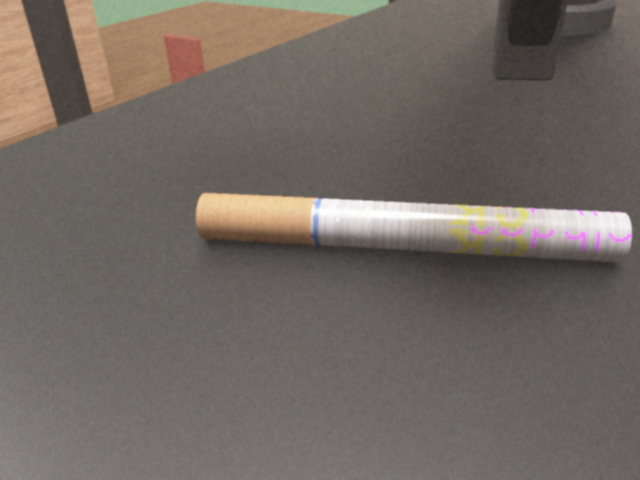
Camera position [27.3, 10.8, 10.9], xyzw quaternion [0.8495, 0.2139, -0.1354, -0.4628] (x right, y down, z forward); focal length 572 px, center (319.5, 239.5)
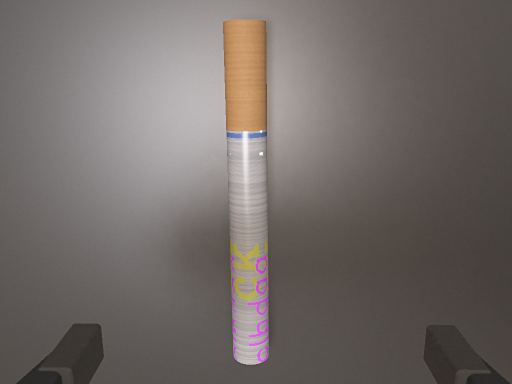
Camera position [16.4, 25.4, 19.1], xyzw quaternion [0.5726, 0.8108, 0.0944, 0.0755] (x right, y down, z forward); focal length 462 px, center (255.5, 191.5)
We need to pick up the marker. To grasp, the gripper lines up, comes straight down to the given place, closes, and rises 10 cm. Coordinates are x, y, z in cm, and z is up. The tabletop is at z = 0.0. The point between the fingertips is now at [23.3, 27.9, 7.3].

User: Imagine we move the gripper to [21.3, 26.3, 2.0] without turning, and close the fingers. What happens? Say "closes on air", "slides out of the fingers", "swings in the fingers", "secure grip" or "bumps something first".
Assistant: closes on air
